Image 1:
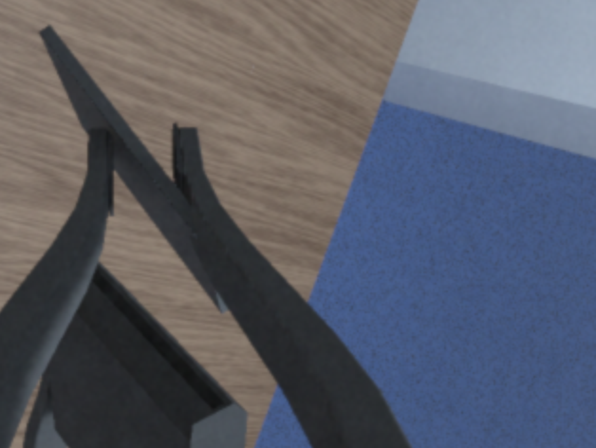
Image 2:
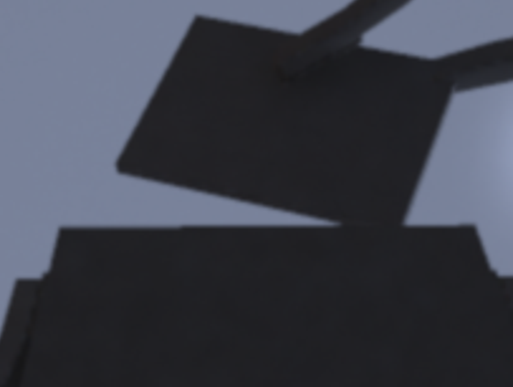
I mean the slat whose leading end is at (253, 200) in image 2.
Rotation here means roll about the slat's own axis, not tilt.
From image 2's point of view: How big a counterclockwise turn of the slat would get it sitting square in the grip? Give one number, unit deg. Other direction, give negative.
32
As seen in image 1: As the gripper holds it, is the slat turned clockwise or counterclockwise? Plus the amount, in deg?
32° counterclockwise
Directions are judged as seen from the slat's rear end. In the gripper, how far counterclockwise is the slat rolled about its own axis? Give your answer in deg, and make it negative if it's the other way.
32
